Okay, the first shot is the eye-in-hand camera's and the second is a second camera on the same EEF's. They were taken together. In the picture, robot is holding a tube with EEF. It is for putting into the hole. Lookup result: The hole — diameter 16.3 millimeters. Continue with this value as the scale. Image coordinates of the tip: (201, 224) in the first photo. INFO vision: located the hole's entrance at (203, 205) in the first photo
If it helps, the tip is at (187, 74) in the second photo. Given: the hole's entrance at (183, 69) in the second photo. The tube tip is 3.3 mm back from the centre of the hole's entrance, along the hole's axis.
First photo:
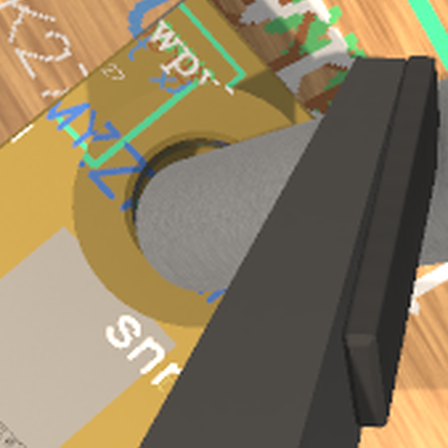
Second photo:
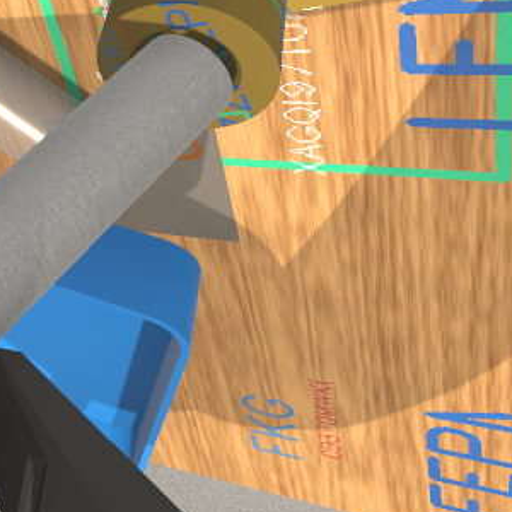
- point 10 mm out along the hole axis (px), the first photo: (203, 204)
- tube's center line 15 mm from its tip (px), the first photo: (259, 212)
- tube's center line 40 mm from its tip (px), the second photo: (35, 219)
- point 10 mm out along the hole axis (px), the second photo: (175, 110)
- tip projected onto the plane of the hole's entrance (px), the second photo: (189, 60)
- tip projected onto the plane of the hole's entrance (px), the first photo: (201, 225)

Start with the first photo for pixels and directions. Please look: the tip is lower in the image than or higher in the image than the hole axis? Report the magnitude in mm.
lower, 2 mm

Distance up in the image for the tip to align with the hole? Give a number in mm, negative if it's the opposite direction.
2

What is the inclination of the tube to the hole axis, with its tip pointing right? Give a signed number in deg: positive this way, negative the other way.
-23

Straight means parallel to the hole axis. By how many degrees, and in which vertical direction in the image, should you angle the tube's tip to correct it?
5° up

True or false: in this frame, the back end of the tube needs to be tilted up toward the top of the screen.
False
